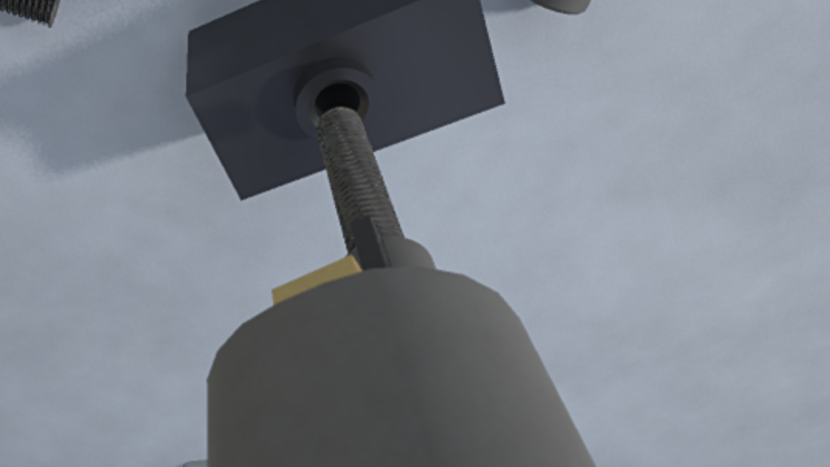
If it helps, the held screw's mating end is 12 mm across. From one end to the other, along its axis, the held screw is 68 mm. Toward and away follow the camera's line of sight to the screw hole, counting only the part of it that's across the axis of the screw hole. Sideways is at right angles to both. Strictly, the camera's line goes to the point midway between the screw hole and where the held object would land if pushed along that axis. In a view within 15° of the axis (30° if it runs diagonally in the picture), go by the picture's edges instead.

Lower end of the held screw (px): (338, 126)
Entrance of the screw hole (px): (338, 107)
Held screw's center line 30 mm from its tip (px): (359, 194)
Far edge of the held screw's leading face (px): (344, 143)
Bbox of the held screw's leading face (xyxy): [316, 106, 360, 145]
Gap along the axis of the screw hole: 10.2 mm
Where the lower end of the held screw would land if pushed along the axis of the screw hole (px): (332, 107)
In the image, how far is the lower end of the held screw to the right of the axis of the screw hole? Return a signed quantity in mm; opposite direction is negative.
-1.5
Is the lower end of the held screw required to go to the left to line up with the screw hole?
No
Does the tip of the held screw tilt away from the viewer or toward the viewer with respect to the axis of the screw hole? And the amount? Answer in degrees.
Toward, 0.1 degrees
